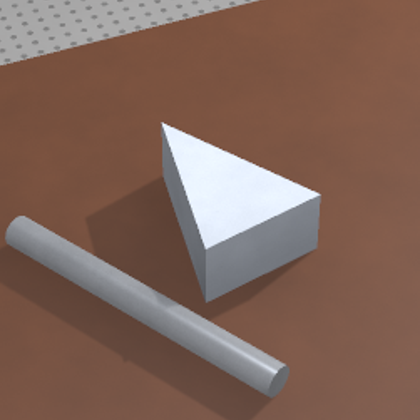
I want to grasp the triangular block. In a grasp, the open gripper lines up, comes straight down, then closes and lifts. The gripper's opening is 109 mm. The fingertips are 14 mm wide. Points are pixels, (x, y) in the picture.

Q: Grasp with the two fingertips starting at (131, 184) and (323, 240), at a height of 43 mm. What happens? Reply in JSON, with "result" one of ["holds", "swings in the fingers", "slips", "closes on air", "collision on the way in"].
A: {"result": "closes on air"}
